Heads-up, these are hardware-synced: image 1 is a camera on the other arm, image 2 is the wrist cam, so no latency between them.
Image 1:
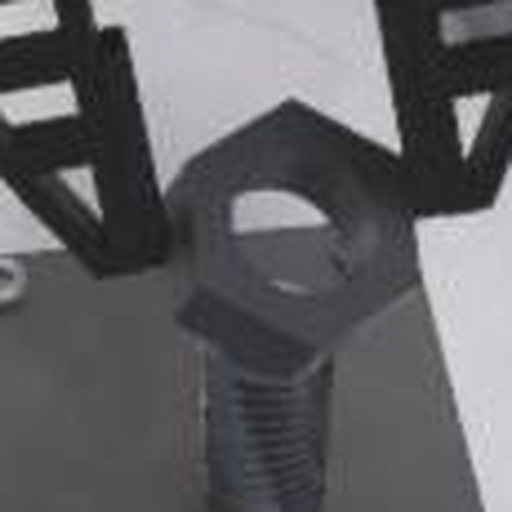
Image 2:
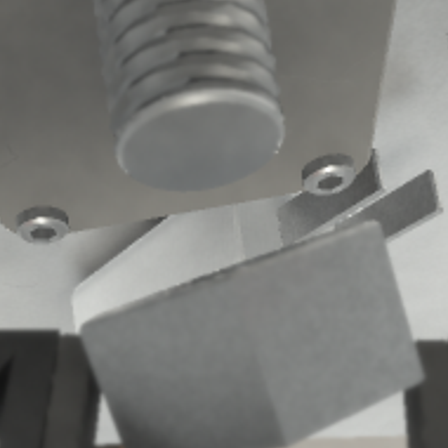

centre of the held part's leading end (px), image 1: [273, 258]
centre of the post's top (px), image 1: [268, 327]
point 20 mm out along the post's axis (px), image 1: [275, 171]
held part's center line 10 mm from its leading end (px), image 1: [304, 222]
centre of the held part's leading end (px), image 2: [222, 271]
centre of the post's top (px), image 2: [201, 150]
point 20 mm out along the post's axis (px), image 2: [245, 433]
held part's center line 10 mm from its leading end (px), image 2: [269, 412]
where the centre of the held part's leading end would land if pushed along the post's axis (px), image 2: [203, 149]
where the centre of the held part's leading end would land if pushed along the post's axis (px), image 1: [270, 326]
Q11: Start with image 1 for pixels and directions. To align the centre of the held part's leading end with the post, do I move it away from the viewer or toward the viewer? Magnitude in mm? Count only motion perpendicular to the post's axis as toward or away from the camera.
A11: 0.1 mm toward
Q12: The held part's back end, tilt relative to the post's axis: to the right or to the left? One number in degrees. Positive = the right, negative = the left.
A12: 14
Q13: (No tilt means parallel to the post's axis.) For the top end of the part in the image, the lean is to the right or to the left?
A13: right
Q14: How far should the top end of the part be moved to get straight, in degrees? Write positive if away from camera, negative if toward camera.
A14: +23°
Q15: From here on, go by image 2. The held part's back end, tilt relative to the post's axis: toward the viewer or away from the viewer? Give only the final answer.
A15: away
